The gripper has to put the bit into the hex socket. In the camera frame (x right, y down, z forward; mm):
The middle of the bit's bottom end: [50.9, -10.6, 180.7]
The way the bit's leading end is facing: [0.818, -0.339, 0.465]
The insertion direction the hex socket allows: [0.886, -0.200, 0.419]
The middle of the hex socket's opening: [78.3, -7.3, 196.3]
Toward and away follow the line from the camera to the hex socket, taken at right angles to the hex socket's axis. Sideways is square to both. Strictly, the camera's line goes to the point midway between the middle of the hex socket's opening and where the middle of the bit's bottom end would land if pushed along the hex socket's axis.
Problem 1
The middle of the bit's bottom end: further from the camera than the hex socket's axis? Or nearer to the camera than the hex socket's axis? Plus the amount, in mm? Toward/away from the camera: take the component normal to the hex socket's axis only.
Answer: nearer, 3.7 mm
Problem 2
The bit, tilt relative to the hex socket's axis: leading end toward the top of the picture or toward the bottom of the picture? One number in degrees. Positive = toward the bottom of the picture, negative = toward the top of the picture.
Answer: -9
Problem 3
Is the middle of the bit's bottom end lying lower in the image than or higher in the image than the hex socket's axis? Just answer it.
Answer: higher
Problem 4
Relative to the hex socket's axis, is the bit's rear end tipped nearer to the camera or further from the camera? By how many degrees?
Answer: nearer, 3°
